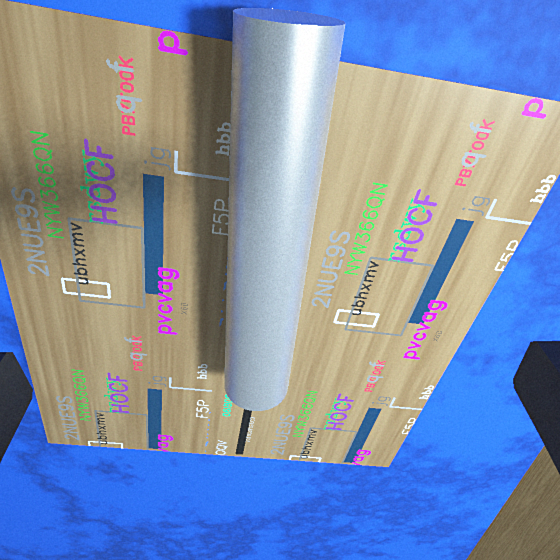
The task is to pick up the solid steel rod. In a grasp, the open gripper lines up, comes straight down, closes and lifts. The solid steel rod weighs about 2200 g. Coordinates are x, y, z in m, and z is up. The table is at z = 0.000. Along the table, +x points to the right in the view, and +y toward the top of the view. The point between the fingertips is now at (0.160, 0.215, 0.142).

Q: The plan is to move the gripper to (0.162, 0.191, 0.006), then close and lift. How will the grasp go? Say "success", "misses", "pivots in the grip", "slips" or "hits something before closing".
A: pivots in the grip

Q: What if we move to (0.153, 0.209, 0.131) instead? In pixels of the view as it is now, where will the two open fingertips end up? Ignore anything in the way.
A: (20, 353) and (463, 344)

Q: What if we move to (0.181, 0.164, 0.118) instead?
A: (170, 416) and (498, 409)

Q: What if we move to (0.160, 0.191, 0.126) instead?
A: (79, 382) and (466, 374)
